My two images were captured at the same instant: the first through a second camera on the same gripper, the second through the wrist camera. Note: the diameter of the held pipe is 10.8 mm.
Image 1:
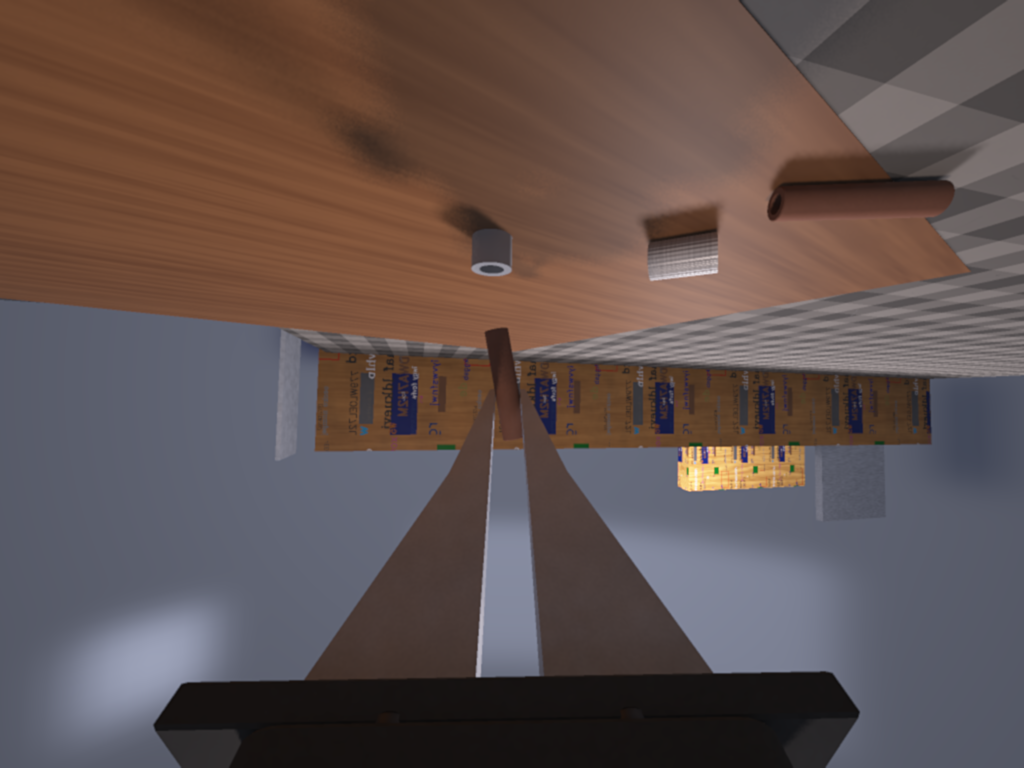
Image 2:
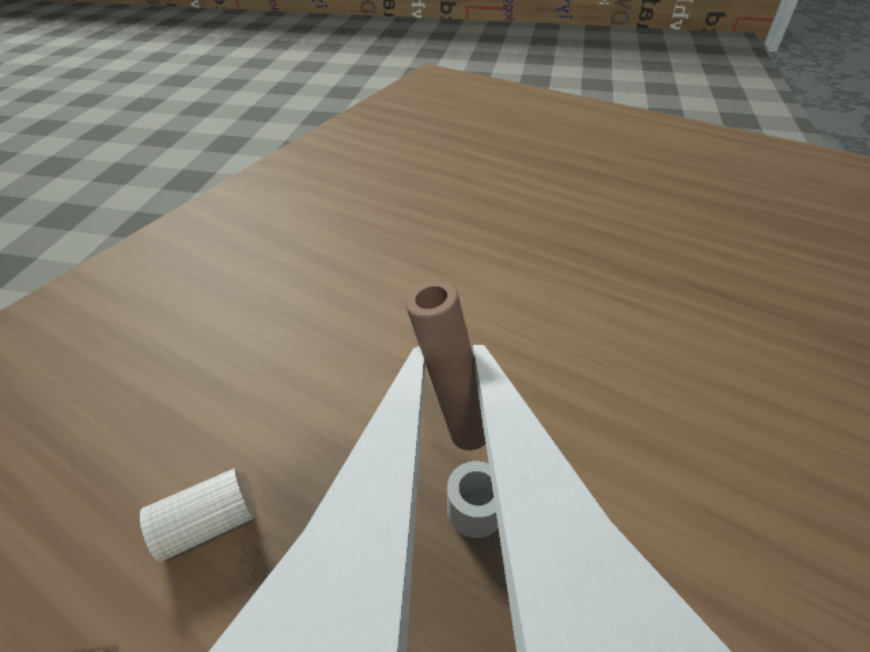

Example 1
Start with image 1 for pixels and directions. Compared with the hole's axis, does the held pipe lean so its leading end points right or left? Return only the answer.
left
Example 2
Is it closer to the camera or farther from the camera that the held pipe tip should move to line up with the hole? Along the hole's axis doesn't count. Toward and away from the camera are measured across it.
closer
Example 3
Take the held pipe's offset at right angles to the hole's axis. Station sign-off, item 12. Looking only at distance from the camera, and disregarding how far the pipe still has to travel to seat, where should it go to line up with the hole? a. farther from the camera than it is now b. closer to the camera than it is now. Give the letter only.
b
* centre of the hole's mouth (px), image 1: [491, 269]
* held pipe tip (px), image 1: [496, 330]
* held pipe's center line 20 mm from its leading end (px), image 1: [503, 374]
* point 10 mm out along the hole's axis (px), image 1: [491, 291]
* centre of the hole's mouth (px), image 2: [477, 488]
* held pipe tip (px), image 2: [470, 432]
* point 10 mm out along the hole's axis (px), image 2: [478, 471]
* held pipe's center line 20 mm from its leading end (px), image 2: [457, 386]
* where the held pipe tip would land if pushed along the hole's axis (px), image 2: [468, 482]
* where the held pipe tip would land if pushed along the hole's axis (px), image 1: [497, 271]
